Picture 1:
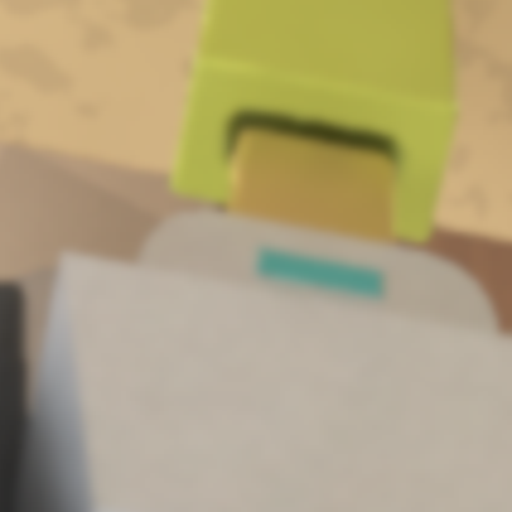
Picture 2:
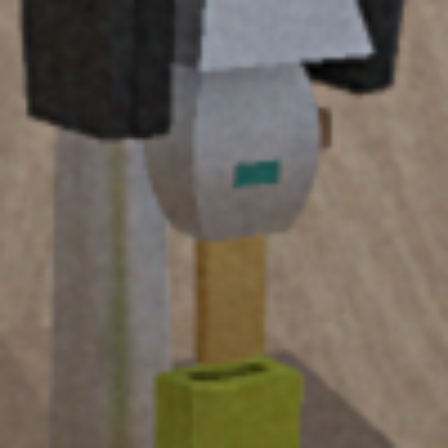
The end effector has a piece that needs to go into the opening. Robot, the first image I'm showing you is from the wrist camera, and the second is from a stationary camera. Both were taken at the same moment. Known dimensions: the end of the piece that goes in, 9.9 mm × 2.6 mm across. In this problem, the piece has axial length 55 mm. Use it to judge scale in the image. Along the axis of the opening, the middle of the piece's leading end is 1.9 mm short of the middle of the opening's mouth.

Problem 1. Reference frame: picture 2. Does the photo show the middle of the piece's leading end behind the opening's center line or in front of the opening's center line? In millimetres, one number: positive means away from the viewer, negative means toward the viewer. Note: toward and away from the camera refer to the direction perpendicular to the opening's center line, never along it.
0
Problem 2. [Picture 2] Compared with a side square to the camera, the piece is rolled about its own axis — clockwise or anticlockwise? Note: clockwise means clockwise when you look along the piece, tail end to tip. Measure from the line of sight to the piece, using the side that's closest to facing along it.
anticlockwise
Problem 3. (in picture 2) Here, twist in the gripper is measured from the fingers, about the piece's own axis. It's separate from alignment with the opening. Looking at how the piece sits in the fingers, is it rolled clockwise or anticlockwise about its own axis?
clockwise
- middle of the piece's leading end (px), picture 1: [314, 160]
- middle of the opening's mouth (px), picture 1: [313, 152]
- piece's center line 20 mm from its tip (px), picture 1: [302, 317]
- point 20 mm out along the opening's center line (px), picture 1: [302, 307]
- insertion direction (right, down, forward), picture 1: [0.01, -0.27, 0.96]
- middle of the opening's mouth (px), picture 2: [228, 371]
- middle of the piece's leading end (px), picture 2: [230, 358]
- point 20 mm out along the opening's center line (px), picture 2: [229, 222]
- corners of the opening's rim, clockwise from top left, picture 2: [183, 374], [256, 362], [273, 369], [200, 382]
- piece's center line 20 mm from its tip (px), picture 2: [231, 208]
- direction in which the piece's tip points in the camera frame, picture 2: [-0.04, 0.94, 0.33]
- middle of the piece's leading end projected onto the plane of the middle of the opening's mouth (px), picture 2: [230, 372]
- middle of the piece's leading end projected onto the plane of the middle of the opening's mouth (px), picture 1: [315, 147]
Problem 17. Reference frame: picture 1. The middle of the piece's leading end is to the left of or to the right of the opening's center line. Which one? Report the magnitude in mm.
0 mm
